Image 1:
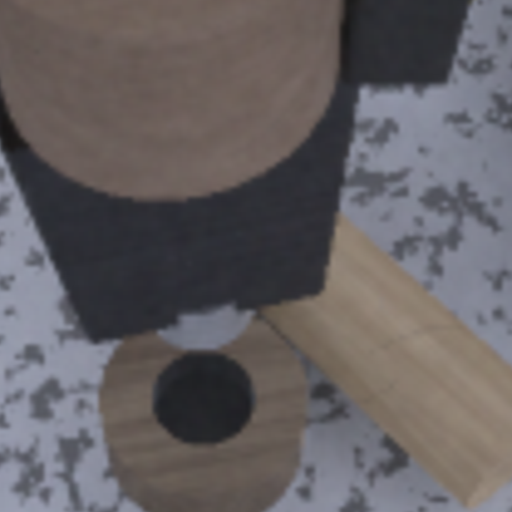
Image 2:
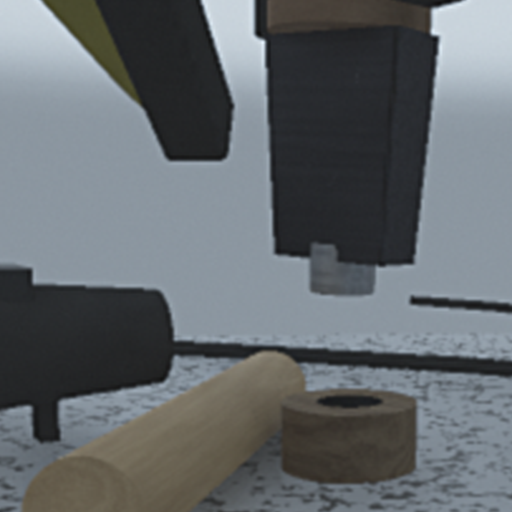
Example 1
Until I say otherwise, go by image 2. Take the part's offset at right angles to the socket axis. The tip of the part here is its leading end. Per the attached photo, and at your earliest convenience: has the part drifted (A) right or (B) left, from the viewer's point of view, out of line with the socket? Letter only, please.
B
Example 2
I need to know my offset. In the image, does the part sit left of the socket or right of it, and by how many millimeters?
Left of it, 2 mm
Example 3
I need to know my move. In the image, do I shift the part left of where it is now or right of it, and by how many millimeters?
Right of it, 2 mm
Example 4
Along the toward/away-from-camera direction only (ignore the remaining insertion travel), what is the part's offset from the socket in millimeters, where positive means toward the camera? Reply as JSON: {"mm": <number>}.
{"mm": 1}
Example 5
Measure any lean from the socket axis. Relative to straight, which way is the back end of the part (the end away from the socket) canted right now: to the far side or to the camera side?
Camera side
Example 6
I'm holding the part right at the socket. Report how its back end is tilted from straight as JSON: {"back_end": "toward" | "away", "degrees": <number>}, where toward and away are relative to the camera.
{"back_end": "toward", "degrees": 2}
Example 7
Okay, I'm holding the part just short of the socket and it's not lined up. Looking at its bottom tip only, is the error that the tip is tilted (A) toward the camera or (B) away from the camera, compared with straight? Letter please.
B
